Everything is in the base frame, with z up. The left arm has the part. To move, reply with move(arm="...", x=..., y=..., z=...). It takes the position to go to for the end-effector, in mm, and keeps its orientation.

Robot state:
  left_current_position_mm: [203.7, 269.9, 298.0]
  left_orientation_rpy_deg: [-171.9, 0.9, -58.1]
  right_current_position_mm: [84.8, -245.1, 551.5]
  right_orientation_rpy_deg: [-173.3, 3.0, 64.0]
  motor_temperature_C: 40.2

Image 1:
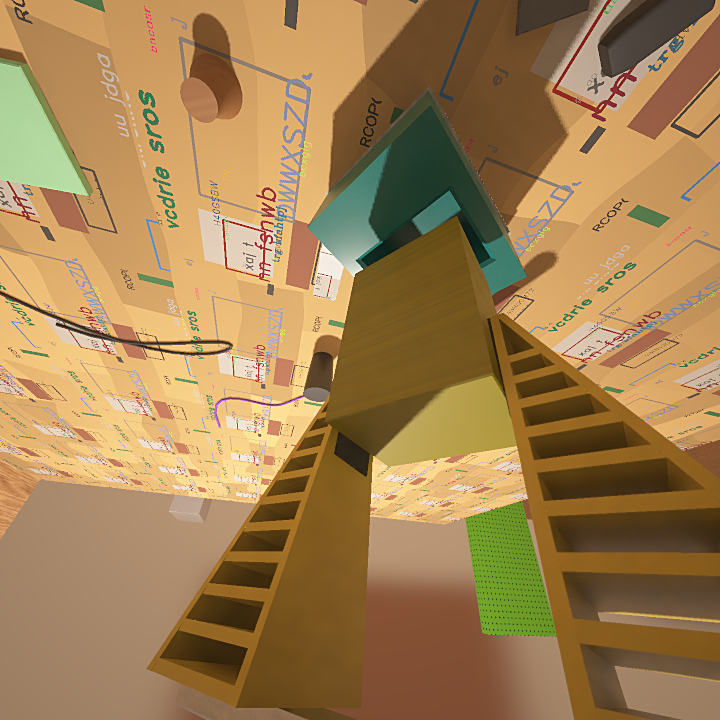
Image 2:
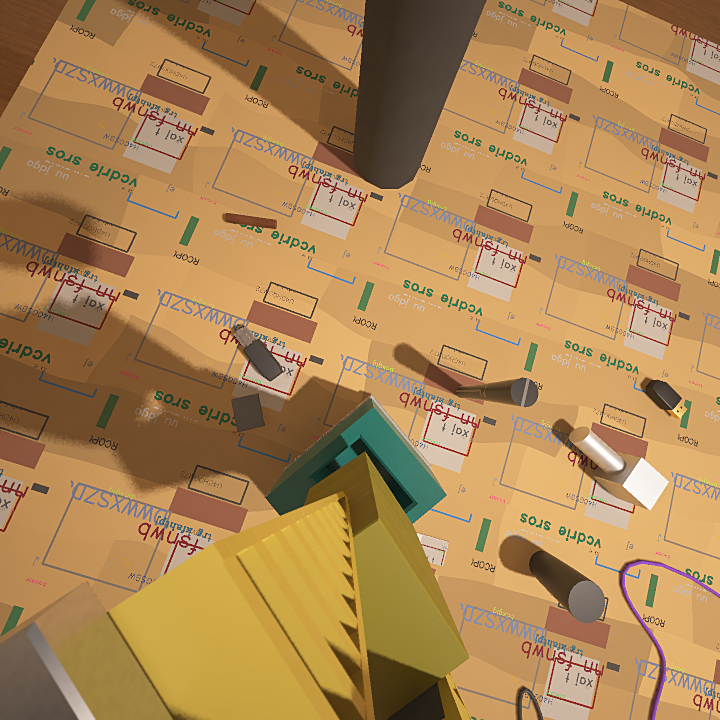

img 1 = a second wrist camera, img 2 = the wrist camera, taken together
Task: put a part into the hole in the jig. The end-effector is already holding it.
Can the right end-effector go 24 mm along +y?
move(arm="right", x=84.8, y=-221.1, z=551.5)

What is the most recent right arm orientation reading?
[-173.3, 3.0, 64.0]
